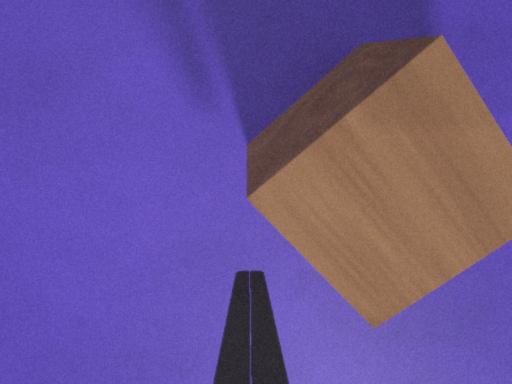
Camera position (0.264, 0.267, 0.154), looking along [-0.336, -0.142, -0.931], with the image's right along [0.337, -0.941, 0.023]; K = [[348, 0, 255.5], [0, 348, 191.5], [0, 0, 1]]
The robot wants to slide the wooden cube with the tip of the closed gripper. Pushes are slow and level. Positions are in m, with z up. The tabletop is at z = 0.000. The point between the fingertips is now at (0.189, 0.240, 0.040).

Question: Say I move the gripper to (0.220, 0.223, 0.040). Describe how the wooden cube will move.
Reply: It slides along with almost no turn.

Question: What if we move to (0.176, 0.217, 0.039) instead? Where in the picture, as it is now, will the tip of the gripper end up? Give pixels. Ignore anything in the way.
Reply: (290, 312)

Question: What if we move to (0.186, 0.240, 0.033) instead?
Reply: (247, 270)

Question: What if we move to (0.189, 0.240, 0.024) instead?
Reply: (249, 252)
